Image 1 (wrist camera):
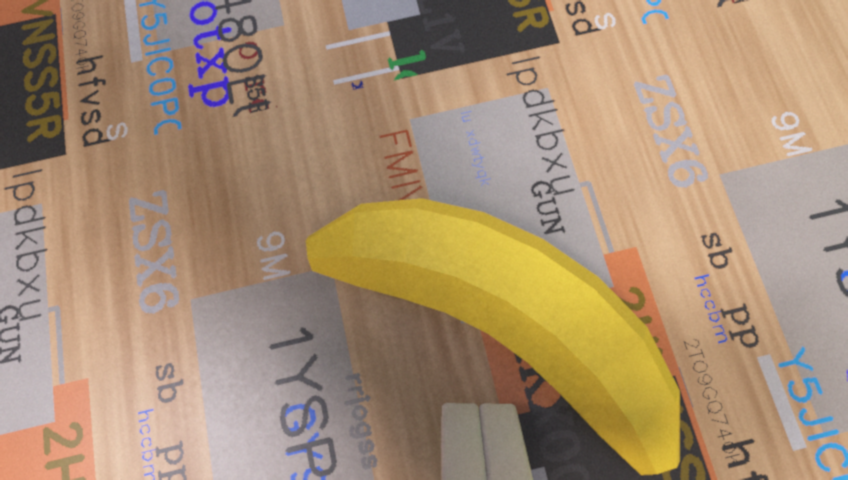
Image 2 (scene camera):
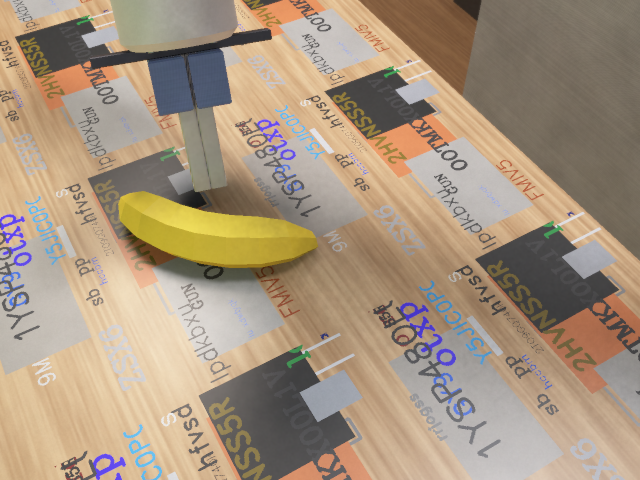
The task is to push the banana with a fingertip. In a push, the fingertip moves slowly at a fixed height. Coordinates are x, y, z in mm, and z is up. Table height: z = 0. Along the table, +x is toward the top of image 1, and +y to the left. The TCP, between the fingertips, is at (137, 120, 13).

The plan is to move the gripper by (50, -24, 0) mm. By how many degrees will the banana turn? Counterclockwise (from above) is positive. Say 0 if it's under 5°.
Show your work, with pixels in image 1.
The push goes from (478, 436) to (553, 255).
In image 1, it goes mostly up.
The center of mass is at (507, 300).
The push's line passes right of the center of mass.
Pushing up, right of the center of mass, turns it counterclockwise.
Answer: 34

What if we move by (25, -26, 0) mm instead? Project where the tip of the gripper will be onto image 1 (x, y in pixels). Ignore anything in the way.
(567, 343)
